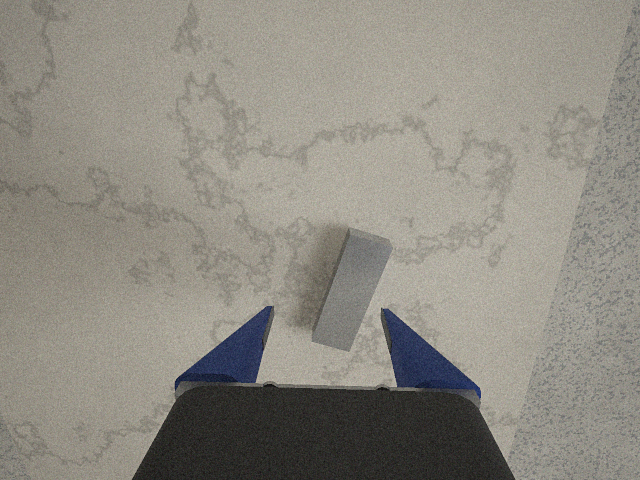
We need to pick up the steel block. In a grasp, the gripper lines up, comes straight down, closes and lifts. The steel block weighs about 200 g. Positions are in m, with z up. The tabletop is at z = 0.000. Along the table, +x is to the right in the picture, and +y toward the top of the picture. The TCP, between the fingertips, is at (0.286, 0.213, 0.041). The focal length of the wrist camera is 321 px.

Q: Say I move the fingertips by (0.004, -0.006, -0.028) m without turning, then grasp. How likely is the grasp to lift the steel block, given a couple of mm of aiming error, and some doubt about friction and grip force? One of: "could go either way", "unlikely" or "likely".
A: could go either way

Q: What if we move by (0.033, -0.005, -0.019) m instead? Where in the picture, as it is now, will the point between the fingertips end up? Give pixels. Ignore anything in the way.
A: (385, 301)

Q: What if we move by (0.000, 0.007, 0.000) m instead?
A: (327, 298)
